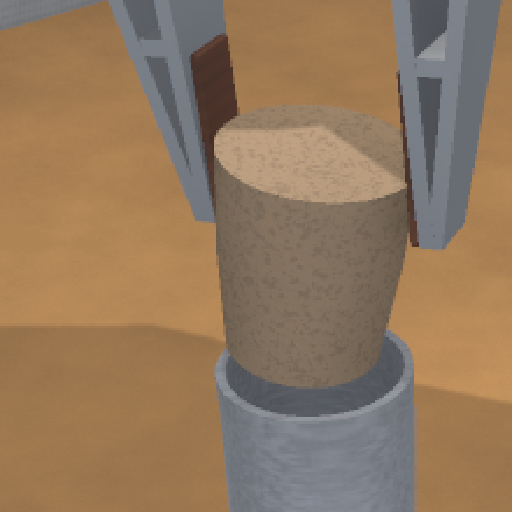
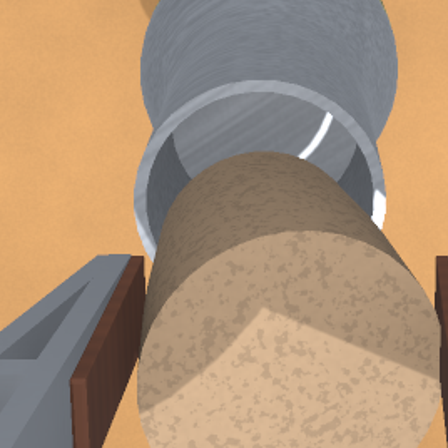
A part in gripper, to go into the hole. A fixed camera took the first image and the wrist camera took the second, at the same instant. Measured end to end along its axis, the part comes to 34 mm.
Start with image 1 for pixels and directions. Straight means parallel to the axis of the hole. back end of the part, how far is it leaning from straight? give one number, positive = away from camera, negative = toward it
-3°

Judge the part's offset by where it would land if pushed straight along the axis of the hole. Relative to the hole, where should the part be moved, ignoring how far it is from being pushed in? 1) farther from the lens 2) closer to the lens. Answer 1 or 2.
1

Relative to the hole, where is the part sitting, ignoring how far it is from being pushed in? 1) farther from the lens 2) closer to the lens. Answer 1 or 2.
2

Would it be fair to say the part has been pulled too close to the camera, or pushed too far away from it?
pulled

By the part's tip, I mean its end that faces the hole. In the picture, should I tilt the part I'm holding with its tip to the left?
No

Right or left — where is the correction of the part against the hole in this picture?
Right

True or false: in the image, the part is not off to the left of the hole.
False

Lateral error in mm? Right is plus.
-1.7 mm
